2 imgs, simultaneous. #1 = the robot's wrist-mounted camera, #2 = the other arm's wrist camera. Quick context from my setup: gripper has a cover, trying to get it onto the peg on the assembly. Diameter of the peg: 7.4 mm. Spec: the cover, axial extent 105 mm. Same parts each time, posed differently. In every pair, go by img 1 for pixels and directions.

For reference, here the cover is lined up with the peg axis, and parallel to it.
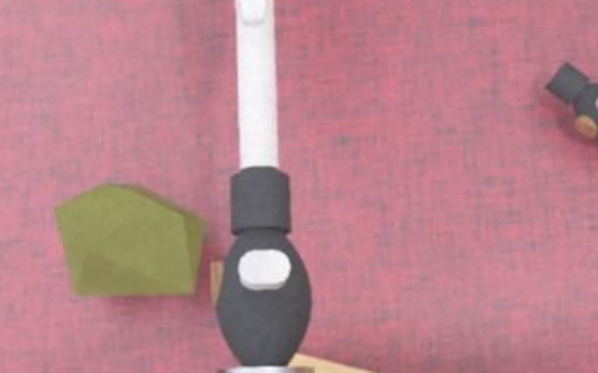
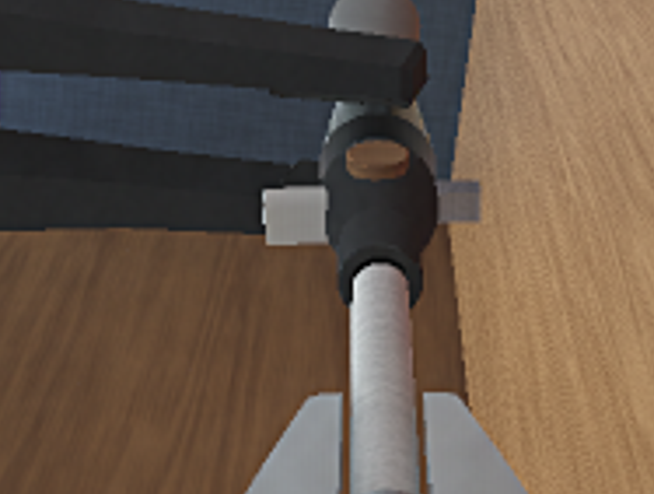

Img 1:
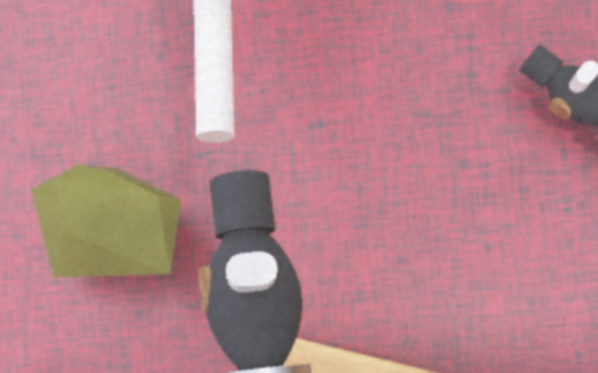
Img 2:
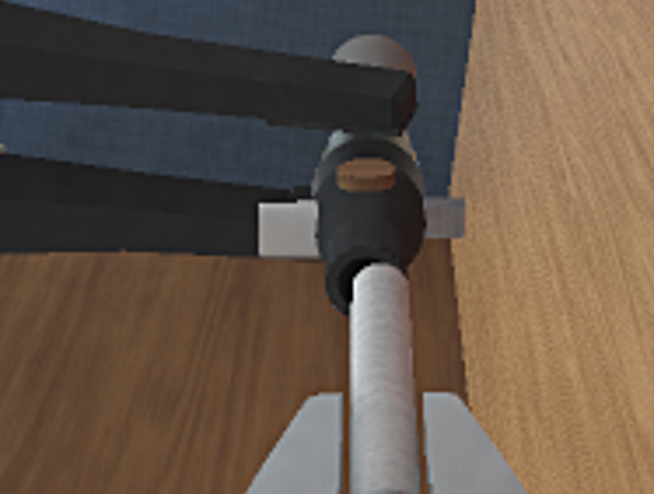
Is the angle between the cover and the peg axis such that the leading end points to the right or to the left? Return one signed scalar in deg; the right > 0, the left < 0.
-5
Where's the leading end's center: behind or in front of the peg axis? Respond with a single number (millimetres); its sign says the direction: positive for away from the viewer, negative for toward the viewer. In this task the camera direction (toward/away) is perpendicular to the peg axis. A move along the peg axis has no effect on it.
-2
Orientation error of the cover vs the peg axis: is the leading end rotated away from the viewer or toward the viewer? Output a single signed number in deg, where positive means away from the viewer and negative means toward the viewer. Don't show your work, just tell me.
-1
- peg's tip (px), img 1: [215, 136]

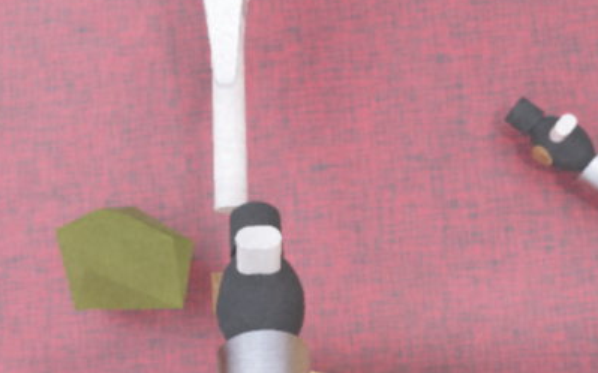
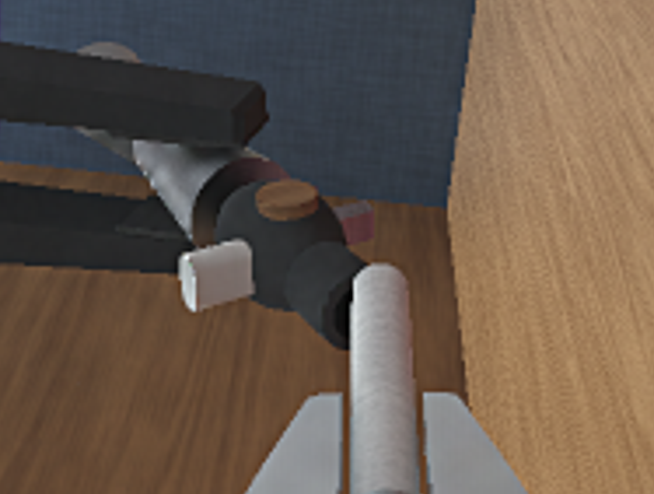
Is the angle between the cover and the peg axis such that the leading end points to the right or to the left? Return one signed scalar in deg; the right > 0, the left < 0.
-1
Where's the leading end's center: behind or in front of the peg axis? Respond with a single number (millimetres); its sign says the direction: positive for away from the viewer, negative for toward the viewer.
-3
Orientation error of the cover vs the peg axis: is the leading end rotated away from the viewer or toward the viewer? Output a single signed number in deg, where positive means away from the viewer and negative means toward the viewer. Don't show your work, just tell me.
30
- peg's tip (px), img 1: [231, 209]

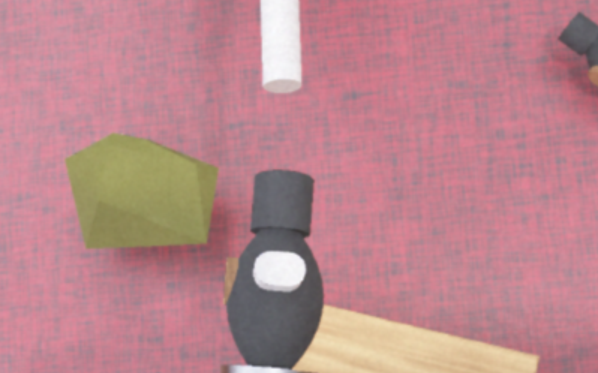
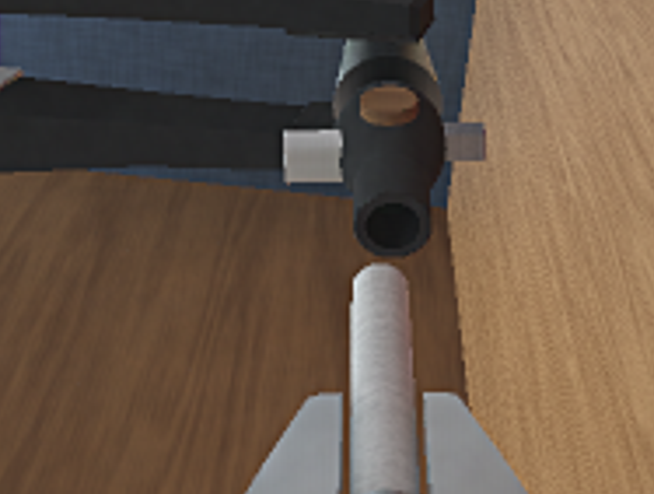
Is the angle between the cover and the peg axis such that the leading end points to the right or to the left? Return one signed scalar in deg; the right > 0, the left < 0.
6
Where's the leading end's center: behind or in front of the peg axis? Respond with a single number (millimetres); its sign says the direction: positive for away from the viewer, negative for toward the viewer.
2
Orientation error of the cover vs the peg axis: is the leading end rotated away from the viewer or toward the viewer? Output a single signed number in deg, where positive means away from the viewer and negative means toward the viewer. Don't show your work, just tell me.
0
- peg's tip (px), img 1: [282, 85]

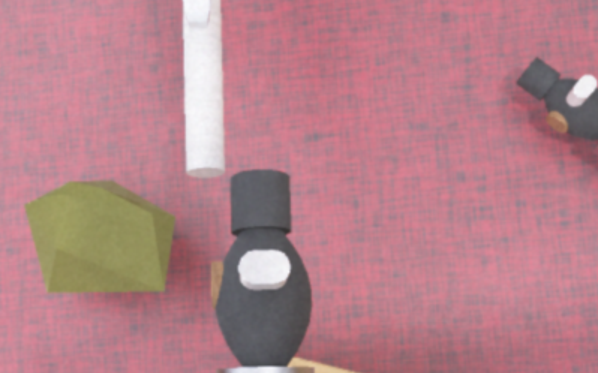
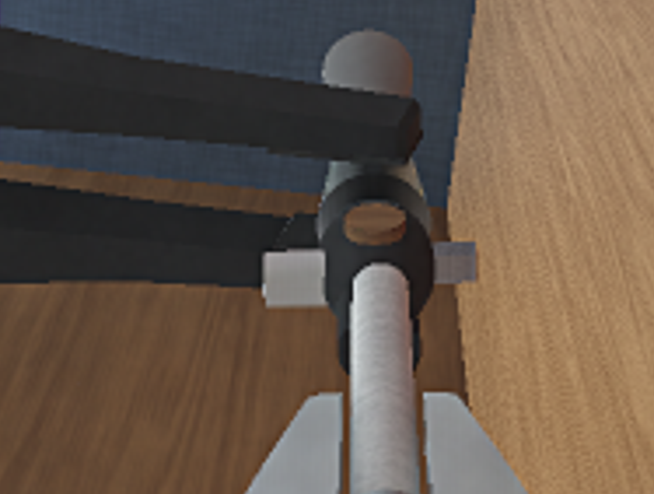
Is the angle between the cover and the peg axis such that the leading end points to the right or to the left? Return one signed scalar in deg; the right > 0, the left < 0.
0
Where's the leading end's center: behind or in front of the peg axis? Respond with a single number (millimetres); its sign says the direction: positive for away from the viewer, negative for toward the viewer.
0
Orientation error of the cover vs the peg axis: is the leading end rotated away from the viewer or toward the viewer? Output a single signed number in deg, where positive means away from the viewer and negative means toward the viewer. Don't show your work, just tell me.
1
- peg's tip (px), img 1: [205, 172]

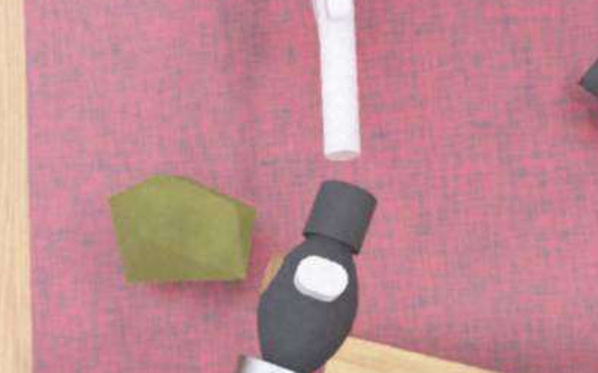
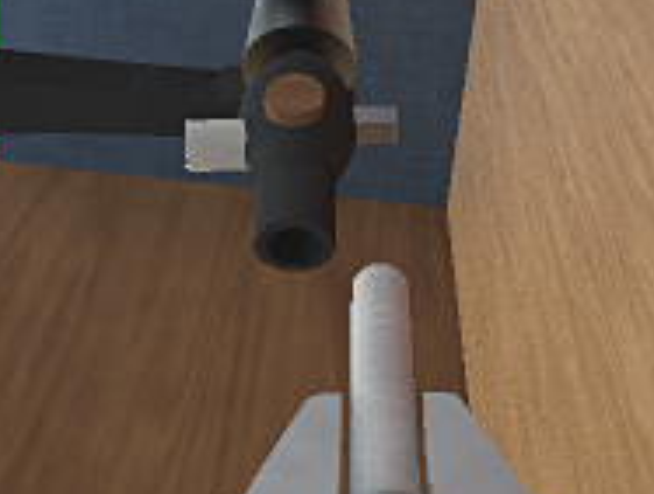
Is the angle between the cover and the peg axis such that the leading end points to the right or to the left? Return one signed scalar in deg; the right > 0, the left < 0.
22
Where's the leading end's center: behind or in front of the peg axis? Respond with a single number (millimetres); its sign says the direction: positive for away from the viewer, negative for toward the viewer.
-12
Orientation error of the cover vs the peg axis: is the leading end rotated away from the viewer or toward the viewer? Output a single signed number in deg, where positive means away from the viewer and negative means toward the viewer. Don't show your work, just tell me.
4
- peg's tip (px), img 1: [342, 155]
